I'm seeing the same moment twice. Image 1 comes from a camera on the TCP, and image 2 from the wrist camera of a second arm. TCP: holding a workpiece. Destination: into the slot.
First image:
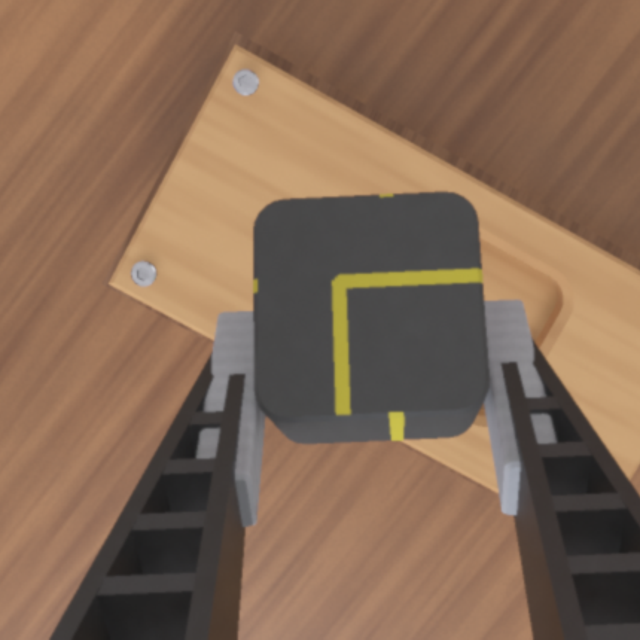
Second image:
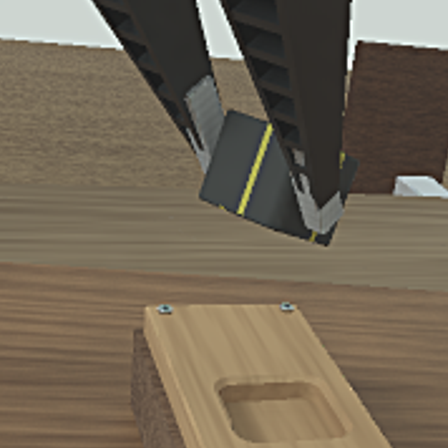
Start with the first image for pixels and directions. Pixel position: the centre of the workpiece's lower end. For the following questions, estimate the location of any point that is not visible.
(373, 343)

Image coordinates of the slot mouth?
(466, 321)

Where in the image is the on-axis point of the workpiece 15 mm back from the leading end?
(370, 320)

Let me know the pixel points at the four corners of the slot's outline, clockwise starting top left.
(436, 213), (575, 290), (496, 427), (358, 352)

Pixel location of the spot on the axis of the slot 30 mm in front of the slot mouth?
(484, 346)

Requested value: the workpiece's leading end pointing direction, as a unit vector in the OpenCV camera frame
[0.02, 0.27, 0.96]

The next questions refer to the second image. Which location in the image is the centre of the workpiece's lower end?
(264, 222)

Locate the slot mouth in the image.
(282, 406)

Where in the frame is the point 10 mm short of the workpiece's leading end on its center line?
(276, 188)

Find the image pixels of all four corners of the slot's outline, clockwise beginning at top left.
(215, 380), (316, 375), (352, 433), (243, 440)

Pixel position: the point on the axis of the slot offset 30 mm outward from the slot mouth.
(296, 314)

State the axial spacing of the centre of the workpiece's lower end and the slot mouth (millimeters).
48.9

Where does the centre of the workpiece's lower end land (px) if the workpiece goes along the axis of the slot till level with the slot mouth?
(245, 374)

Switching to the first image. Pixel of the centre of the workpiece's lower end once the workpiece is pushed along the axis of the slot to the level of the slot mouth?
(370, 303)

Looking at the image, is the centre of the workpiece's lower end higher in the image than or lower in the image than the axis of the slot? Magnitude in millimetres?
3.7 mm higher

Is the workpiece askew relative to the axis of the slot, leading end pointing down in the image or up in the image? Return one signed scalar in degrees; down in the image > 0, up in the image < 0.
21.4

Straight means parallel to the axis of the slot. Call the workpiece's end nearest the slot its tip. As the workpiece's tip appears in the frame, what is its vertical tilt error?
Tip tilted down

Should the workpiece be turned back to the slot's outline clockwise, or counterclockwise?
clockwise

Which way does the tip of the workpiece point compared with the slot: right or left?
Right

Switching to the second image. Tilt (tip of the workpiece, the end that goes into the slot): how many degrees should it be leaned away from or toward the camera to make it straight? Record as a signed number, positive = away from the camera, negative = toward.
17.9°

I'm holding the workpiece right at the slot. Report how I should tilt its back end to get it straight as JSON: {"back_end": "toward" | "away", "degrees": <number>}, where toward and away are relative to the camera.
{"back_end": "toward", "degrees": 17.9}

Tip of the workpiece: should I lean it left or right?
Right.
